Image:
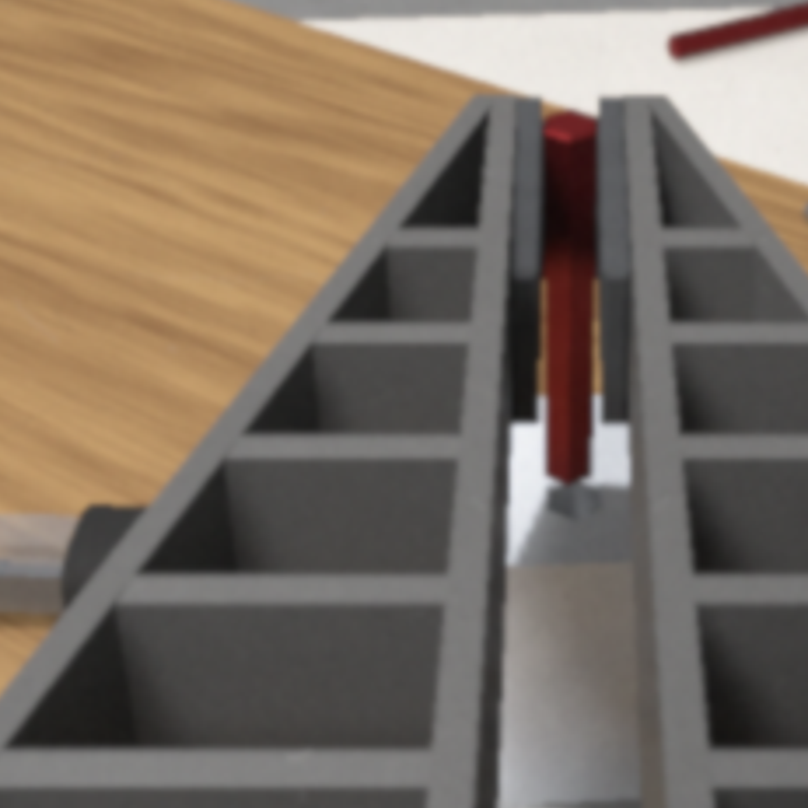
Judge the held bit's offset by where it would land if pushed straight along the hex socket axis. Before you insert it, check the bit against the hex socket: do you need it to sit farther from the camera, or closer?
Farther
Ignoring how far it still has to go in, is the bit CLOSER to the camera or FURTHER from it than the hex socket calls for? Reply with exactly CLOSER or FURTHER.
CLOSER
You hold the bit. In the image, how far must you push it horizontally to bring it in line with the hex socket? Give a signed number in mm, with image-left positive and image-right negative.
-0.6 mm
